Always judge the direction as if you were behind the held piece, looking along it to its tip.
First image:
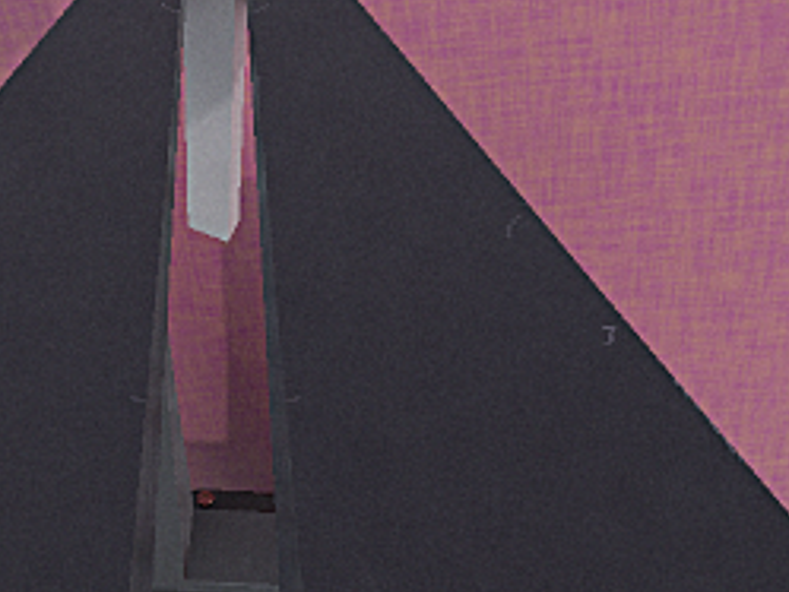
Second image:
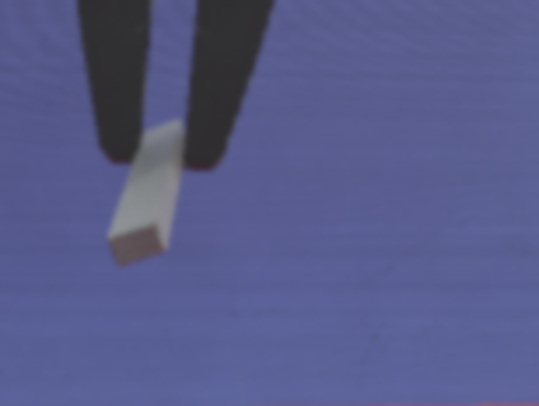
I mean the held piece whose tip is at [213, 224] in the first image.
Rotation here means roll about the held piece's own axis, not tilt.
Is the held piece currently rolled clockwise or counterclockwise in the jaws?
clockwise
